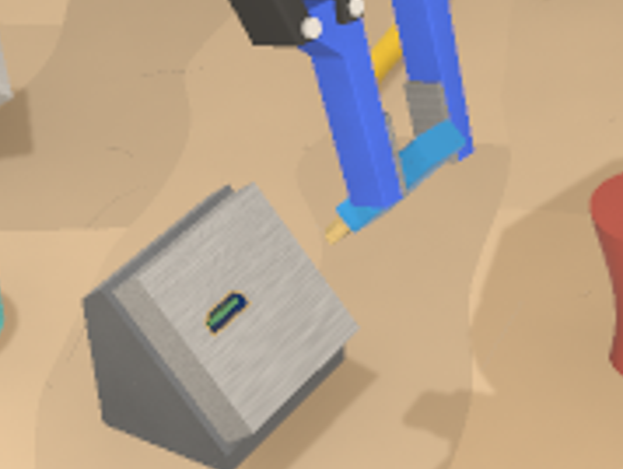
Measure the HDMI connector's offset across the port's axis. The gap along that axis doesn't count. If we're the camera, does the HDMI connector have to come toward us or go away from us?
toward us
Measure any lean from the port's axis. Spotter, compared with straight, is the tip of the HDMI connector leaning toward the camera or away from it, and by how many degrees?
Toward the camera, 7°
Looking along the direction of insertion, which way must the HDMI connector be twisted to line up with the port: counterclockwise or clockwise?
counterclockwise
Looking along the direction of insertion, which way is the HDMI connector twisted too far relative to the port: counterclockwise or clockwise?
clockwise
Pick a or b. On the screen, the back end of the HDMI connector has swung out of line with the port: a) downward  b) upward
b
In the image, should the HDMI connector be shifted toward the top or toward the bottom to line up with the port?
Toward the bottom
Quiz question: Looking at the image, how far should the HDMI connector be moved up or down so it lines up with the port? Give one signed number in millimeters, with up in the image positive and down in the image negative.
-6 mm
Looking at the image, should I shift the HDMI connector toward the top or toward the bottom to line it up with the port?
Shift it toward the bottom of the image.
